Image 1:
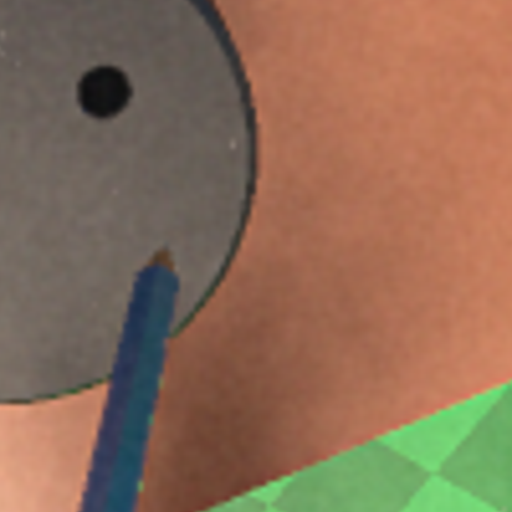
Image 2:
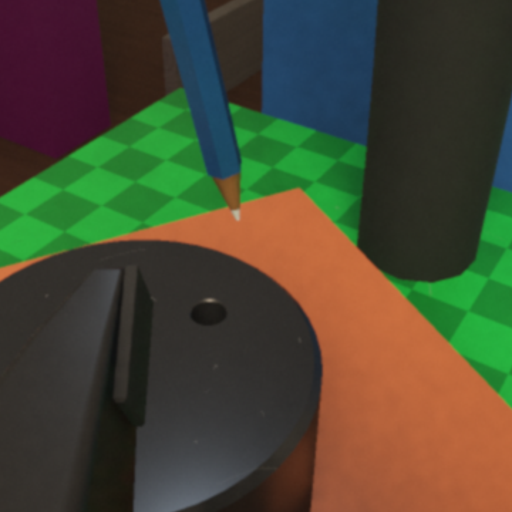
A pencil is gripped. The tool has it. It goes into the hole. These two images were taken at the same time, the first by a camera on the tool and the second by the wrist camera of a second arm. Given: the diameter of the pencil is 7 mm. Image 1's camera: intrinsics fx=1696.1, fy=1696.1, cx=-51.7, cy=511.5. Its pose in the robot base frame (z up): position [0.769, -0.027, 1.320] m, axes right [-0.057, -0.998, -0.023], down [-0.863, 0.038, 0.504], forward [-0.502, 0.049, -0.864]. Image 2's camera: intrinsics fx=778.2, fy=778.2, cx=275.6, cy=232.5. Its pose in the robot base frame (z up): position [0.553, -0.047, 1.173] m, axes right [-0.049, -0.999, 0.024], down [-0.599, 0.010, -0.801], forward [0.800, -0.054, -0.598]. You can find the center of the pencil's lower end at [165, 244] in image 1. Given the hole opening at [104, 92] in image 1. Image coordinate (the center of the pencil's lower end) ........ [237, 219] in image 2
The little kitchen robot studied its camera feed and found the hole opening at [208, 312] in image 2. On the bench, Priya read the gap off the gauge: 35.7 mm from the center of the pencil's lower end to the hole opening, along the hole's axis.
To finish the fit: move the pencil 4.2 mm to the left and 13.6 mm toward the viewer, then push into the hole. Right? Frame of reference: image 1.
Not yet. Swing the pencil's back end 11° to the right and 3° toward the viewer, pivoting on its leading end. Then make that move, and guide it straight in.

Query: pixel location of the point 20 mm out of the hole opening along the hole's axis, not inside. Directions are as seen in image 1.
[111, 130]

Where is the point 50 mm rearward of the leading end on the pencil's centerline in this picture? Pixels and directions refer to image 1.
[126, 426]

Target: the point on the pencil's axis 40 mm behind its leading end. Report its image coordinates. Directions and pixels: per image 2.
[191, 34]

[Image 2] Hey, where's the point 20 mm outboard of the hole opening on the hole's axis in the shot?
[206, 244]

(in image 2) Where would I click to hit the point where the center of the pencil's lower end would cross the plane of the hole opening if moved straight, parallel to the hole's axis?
[238, 349]

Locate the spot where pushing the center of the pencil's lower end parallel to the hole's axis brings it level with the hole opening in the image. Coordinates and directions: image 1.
[146, 165]
